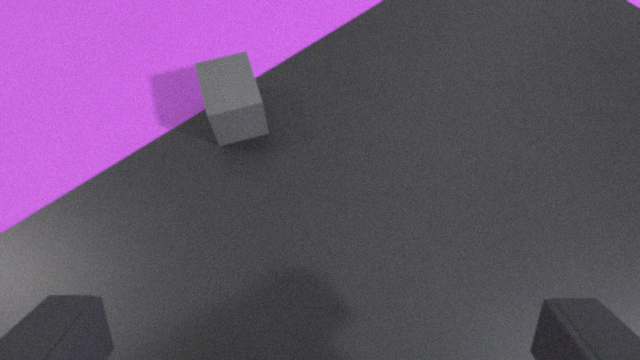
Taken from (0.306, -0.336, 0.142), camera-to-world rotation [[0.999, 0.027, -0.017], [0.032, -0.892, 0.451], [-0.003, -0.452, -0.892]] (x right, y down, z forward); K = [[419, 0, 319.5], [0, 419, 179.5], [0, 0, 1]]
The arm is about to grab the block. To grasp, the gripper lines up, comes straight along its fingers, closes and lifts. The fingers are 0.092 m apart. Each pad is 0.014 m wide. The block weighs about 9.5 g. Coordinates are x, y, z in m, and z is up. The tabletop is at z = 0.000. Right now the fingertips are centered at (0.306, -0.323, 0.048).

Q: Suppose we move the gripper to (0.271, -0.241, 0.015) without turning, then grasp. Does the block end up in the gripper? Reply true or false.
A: true

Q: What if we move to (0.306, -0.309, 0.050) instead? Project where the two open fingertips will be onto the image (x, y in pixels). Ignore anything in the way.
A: (119, 257) and (528, 259)

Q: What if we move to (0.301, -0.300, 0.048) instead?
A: (115, 221) and (497, 223)

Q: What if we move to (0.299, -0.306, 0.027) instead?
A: (134, 270) and (464, 272)

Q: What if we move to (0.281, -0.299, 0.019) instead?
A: (92, 251) and (394, 253)

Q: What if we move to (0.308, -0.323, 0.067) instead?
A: (75, 306) and (600, 309)
